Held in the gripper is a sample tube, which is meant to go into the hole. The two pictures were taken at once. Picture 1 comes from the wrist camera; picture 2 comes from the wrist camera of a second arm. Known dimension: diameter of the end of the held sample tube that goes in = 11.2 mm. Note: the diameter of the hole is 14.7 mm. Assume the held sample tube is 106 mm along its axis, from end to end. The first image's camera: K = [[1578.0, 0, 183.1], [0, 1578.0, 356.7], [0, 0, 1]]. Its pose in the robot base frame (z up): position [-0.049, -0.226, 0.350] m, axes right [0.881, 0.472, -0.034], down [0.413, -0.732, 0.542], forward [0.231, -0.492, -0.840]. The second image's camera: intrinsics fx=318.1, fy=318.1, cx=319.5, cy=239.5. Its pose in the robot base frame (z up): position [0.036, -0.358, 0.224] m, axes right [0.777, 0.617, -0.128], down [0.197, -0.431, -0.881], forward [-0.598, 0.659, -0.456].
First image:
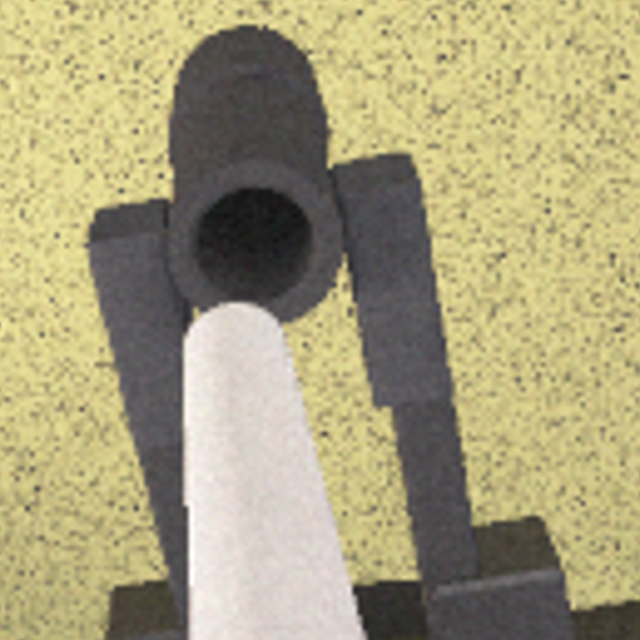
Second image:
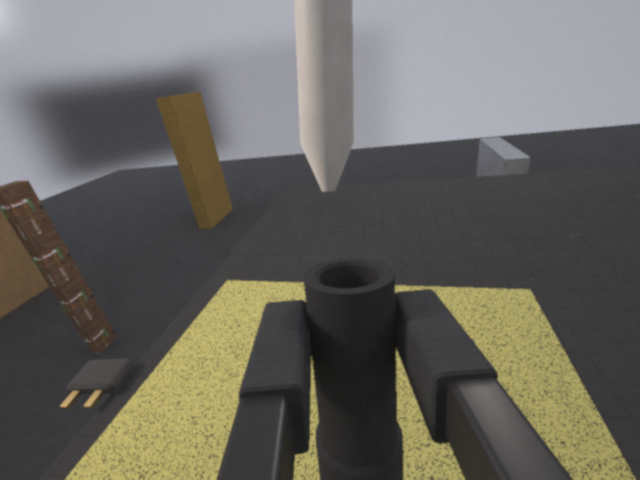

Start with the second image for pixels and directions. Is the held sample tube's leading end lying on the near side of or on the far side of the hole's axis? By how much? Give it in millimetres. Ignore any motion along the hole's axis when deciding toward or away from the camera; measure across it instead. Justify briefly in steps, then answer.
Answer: The second image: tip at (328, 191), hole at (348, 273)
The first image: tip at (232, 328), hole at (255, 247)
Let g be the gap along the axis, d the offset away from the second image's camera, and s the offset to the right in the second image
s ≈ -3.3 mm
In the second image it looks 17.8 mm out along the axis: 0.92 g + 0.39 d + 0.01 s = 17.8
In the first image it looks 8.8 mm out along the axis: 0.31 g - 0.95 d - 0.08 s = 8.8
Solving: g = 20.4 mm, d = -2.3 mm
Final answer: 2.3 mm to the near side
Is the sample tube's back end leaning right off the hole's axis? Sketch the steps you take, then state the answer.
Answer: Tip at (328, 191)
30 mm back along its center line: (324, 36)
If it were straight, that would be at (316, 32)
The difference has a component of 7.4 px right
At about 5.21 px/mm, that's 7.4 / 5.21 = 1.4 mm
Its back end leans asin(1.4 / 30) = 3° that way, so its tip points left
Final answer: Yes
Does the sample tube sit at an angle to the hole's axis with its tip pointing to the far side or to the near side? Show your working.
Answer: Tip at (328, 191)
30 mm back along its center line: (324, 36)
If it were straight, that would be at (316, 32)
The difference has a component of 4.4 px to the far side
At about 1.69 px/mm, that's 4.4 / 1.69 = 2.6 mm
Its back end leans asin(2.6 / 30) = 5° that way, so its tip points to the near side
Final answer: Near side
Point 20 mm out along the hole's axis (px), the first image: (258, 304)
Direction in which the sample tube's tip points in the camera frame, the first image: [-0.01, -0.29, 0.96]
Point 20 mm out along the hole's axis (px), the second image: (343, 190)
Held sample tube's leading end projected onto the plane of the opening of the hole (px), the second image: (335, 278)
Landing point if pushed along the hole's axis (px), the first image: (231, 268)
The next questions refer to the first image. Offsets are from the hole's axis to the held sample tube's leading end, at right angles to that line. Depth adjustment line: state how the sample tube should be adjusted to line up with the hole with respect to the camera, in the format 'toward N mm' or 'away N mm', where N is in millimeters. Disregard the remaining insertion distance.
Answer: toward 2.6 mm
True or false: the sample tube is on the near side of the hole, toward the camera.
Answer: False
